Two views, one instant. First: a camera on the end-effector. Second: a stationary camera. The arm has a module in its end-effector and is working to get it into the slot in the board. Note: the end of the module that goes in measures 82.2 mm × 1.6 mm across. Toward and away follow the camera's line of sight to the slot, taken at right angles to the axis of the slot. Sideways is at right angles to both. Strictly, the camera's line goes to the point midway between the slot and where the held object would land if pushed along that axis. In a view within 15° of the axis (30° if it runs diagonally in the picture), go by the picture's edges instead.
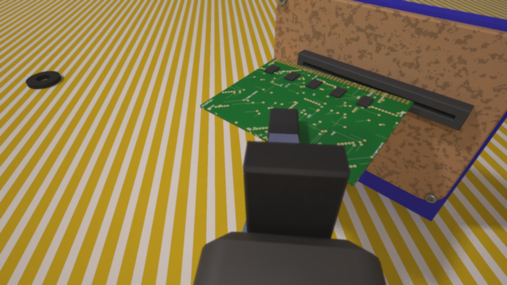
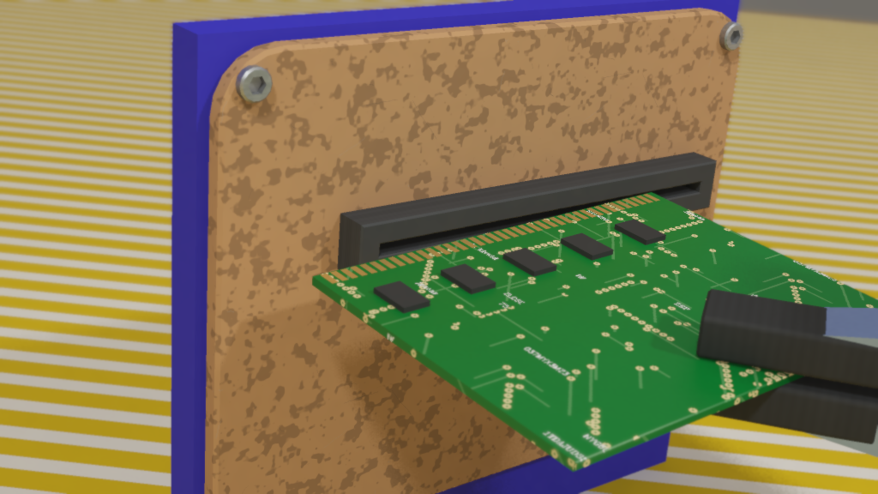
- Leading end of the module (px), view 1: (335,77)
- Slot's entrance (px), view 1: (368,87)
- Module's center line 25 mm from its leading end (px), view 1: (311,98)
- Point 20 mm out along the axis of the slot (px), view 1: (349,102)
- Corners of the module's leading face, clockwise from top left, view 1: (278,58), (410,100), (408,103), (278,60)
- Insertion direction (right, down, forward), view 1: [0.67, -0.49, 0.56]
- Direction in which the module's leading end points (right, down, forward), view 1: [0.64, -0.54, 0.54]
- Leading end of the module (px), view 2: (498,233)
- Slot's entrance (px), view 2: (556,216)
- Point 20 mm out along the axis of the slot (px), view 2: (628,250)
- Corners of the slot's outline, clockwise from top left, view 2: (386,243), (698,182), (696,193), (385,255)
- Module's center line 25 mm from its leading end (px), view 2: (593,287)
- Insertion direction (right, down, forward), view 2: [-0.60, -0.33, 0.73]
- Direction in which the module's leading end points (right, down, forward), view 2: [-0.62, -0.38, 0.69]
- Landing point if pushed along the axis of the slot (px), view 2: (486,227)
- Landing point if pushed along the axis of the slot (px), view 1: (338,75)
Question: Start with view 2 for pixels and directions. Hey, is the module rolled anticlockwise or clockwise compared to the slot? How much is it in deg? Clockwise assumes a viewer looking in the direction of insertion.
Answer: 1.4 degrees anticlockwise
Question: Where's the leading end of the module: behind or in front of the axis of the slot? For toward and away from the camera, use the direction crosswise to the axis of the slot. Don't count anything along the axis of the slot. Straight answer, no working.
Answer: In front
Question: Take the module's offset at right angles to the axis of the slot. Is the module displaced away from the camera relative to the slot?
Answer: No
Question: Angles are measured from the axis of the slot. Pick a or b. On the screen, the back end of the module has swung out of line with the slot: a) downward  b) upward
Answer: a
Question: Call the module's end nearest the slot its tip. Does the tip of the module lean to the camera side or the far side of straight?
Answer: It leans to the camera side, by 3.0°.
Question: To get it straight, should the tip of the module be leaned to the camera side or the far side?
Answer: Lean it 3.0° to the far side.
